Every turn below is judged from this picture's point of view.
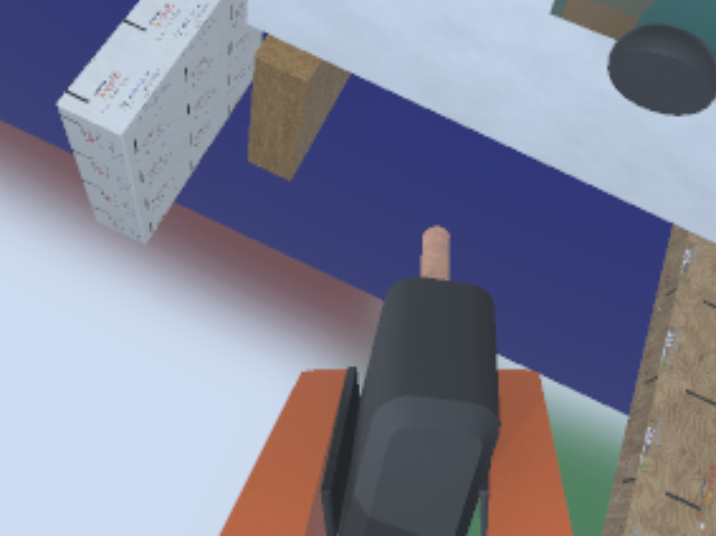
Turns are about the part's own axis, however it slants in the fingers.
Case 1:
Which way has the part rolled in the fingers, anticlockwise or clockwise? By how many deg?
Clockwise, 14°
